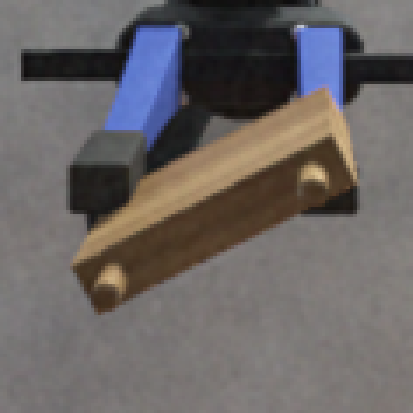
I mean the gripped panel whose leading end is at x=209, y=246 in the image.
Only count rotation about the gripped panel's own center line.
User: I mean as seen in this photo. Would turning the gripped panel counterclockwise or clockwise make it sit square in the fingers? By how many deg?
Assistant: Clockwise, 28°
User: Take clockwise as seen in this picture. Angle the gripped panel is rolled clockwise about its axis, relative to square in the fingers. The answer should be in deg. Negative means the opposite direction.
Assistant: -28
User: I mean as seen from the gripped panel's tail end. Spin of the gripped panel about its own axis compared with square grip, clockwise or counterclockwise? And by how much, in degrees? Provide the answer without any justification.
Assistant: Clockwise, 28°
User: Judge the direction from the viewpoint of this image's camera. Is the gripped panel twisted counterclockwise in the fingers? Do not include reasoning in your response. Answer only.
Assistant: Yes
